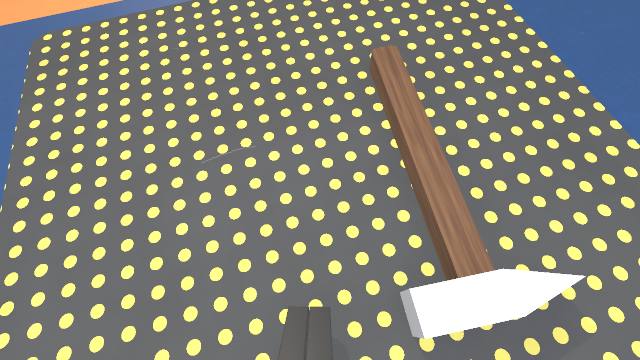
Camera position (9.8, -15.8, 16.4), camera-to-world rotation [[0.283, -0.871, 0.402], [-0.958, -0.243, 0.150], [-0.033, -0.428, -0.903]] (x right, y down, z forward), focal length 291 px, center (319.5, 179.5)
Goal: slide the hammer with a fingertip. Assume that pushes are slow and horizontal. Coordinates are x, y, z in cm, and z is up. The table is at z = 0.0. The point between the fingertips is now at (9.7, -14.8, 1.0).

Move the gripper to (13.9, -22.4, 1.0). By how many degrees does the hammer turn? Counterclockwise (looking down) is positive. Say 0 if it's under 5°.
0
